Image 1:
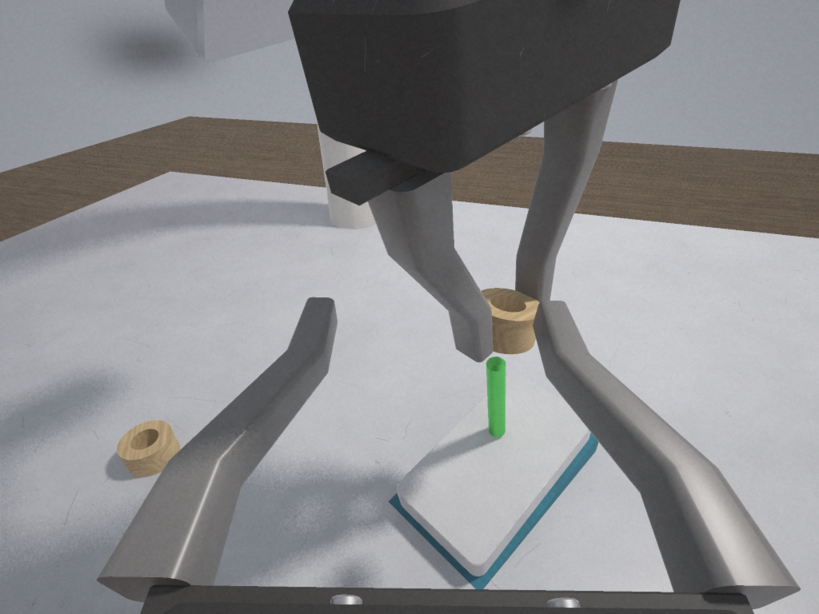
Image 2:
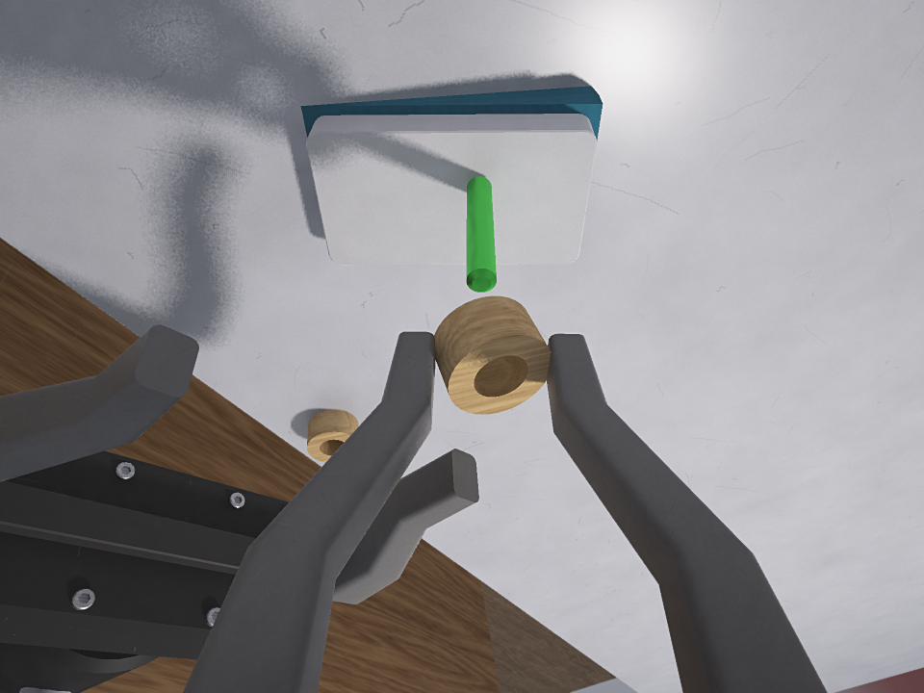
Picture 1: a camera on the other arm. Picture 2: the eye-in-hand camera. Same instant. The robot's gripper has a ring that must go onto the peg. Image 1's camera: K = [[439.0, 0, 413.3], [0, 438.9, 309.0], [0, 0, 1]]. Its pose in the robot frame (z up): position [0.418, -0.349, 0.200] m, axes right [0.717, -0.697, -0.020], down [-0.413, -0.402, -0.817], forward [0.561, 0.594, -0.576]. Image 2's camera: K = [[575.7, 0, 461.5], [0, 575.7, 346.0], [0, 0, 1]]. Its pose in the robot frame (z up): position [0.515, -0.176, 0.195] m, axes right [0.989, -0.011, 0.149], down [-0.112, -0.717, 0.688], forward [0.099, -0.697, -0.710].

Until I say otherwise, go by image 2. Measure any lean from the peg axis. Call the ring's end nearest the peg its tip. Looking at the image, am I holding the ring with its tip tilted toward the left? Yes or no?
Yes

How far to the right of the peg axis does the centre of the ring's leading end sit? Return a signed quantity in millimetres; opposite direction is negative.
0

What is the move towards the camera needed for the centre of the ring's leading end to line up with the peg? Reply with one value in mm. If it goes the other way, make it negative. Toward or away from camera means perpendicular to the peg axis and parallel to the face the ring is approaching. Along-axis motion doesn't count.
+3
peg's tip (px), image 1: (495, 361)
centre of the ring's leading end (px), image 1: (501, 335)
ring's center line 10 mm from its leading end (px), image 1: (505, 313)
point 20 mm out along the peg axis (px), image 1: (495, 327)
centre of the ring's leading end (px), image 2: (481, 336)
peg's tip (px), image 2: (481, 284)
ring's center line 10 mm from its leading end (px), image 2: (494, 363)
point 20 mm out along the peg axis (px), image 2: (482, 335)
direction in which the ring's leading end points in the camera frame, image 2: [-0.29, -0.66, 0.69]
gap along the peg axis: 17 mm
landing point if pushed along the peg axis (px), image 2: (480, 292)
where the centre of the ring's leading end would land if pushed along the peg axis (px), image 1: (501, 364)
